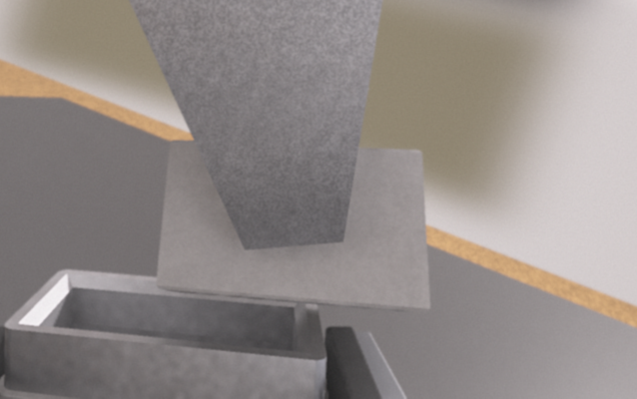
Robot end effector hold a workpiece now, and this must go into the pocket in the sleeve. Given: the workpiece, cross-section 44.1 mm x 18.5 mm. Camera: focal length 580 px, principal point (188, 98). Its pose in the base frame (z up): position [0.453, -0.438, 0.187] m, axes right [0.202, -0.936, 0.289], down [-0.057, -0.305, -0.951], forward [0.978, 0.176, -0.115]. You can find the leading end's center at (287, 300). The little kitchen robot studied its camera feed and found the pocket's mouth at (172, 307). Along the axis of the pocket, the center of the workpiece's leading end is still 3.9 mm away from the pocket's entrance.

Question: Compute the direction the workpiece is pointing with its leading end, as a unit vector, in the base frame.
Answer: [-0.40, -0.27, -0.88]
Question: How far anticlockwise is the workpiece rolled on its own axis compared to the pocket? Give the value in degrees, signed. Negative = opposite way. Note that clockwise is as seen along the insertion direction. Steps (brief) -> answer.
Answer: Across its leading end, its midline runs from (168, 290) to (414, 312)
Matched to the pocket, that would run from (167, 290) to (413, 312)
So it's rolled about 1° clockwise
=> -1
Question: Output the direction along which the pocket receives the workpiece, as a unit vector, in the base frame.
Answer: [0.00, -0.26, -0.96]
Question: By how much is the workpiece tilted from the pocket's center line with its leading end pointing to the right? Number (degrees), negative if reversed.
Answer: -1
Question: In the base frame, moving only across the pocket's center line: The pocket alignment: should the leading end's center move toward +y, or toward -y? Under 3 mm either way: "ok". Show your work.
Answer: Move to the right ≈ -20.7 mm, along [0.12, -0.96, 0.26]
Move further from the camera ≈ 2.9 mm, along [0.99, 0.11, -0.03]
y: -20.7 × -0.96 + 2.9 × 0.11 = 20.2 mm
=> +y
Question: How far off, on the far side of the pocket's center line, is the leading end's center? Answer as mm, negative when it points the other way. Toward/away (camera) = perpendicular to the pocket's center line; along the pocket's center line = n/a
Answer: -2.9
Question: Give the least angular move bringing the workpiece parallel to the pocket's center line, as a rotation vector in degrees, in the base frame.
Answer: [2, -23, 6]
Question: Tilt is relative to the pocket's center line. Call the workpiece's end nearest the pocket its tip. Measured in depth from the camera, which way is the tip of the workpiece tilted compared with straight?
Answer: Toward the camera
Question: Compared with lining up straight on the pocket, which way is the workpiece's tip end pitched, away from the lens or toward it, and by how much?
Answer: Toward the lens, 23°
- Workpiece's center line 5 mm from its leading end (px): (287, 271)
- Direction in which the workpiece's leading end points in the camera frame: [-0.08, 0.94, -0.33]
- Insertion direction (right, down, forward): [-0.03, 1.00, 0.06]
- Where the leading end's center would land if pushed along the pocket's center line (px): (286, 322)
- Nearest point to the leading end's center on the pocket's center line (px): (173, 287)
